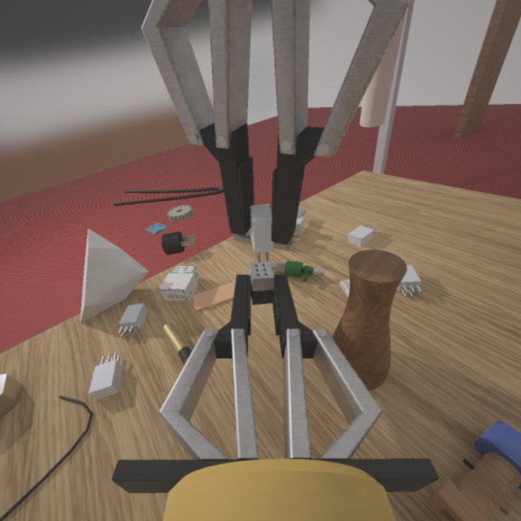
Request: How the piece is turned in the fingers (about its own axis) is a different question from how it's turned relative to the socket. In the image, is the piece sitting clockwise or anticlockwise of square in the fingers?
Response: anticlockwise
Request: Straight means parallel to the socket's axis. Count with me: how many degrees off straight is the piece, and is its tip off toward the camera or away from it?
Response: 7 degrees, away from the camera.
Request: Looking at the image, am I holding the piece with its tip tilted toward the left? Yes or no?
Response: No
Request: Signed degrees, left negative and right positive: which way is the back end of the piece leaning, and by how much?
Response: -2°
